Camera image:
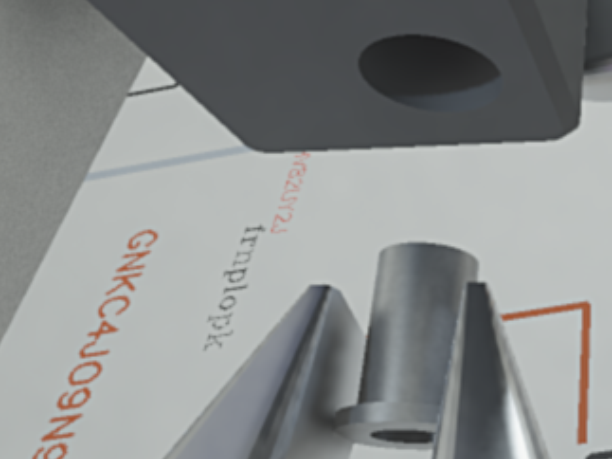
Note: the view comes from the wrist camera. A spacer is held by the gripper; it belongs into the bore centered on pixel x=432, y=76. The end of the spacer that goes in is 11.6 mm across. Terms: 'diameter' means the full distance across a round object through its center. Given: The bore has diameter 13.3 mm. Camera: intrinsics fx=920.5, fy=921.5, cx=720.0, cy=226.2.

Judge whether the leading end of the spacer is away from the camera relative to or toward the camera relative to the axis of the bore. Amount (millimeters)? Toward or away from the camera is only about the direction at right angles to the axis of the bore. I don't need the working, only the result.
away, 28.4 mm
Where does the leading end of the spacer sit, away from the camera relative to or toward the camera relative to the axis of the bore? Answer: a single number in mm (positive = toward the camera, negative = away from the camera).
-28.4
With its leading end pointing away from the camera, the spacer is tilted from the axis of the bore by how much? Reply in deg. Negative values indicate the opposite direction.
0
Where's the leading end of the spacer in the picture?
(429, 260)
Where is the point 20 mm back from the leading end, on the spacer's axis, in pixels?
(409, 429)
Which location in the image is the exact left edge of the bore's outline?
(358, 63)
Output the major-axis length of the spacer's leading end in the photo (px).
101 px
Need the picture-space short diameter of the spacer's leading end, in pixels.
35 px
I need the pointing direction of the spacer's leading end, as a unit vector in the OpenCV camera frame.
[-0.02, -0.91, 0.41]
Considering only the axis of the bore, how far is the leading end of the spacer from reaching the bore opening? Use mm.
7.8 mm
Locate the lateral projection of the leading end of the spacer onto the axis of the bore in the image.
(422, 147)
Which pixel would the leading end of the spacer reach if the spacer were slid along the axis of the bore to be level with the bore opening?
(436, 201)
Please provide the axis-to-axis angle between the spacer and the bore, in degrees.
0°
